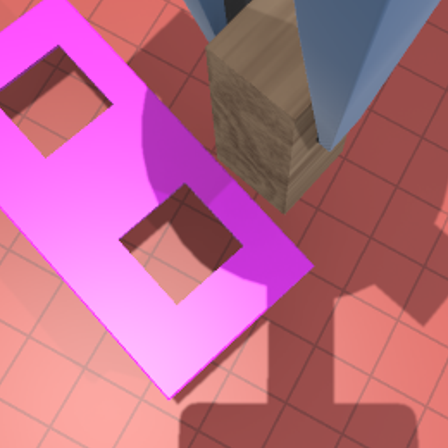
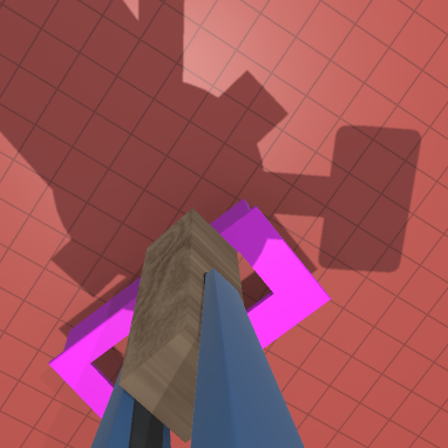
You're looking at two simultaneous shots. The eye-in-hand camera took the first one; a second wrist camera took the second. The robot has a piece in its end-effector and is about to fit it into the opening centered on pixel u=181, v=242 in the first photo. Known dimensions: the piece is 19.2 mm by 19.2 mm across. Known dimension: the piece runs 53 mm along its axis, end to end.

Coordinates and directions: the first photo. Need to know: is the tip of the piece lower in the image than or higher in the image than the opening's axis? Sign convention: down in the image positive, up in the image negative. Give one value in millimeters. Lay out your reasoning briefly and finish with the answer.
Tip at [280, 155], opening at [181, 242]
Gap along the axis ≈ 14.4 mm
Pushed straight in, it lands at [274, 172]
Its miss has a component of 72.3 px up in the image
Scale that way ≈ 4.29 px/mm
Offset = 72.3 / 4.29 = 16.9 mm
Final answer: -16.9

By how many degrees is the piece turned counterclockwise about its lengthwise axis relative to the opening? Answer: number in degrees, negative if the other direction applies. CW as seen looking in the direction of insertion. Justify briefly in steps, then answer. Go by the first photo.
Across its tip, its midline runs from [246, 127] to [313, 183]
Matched to the opening, that would run from [250, 124] to [310, 186]
So it's rolled about 6° counterclockwise
Final answer: 6

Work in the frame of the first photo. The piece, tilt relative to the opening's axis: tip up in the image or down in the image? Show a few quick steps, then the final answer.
Tip at [280, 155]
50 mm back along its center line: [288, 51]
If it were straight, that would be at [306, 70]
The difference has a component of 18.8 px up in the image
At about 5.65 px/mm, that's 18.8 / 5.65 = 3.3 mm
Its tail end leans asin(3.3 / 50) = 4° that way, so its tip points down in the image
Final answer: Down

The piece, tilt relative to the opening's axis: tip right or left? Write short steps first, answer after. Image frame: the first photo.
Tip at [280, 155]
50 mm back along its center line: [288, 51]
If it were straight, that would be at [306, 70]
The difference has a component of 17.5 px left
At about 6.04 px/mm, that's 17.5 / 6.04 = 2.9 mm
Its tail end leans asin(2.9 / 50) = 3° that way, so its tip points right
Final answer: Right
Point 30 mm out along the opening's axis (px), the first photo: [178, 213]
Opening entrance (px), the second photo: [233, 290]
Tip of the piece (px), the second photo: [191, 249]
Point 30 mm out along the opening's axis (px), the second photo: [247, 348]
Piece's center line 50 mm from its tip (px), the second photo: [187, 374]
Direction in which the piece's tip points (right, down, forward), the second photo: [0.03, -0.22, 0.98]
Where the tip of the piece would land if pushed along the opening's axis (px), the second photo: [189, 229]
